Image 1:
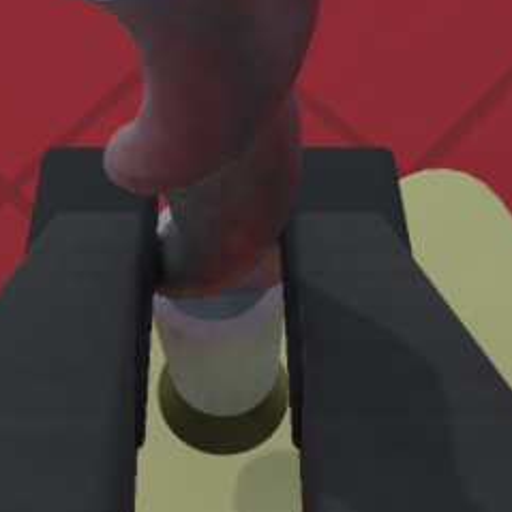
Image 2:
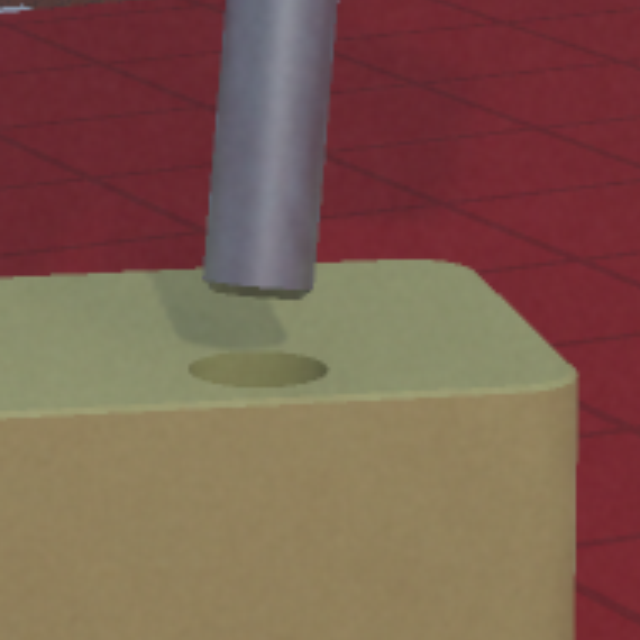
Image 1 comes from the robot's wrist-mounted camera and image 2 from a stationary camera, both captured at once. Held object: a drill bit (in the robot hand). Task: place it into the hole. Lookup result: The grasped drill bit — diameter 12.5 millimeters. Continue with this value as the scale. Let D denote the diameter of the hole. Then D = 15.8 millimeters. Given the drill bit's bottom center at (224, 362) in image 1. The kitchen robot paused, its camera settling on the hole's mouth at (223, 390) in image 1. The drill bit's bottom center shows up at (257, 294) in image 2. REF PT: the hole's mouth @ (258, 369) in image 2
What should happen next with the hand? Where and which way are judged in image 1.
Tilt the drill bit's back end 12° further from the camera, pivoting on its bottom. Then push it straight in.

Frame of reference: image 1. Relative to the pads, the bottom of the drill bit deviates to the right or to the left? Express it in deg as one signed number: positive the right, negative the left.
1
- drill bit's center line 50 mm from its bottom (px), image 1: (215, 274)
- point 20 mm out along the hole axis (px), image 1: (224, 329)
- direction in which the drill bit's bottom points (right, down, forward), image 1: [0.02, 0.32, 0.95]
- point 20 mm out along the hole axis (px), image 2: (258, 197)
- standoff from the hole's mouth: 8.8 mm
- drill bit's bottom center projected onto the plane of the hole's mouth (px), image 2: (257, 369)
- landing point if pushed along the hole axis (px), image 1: (223, 388)
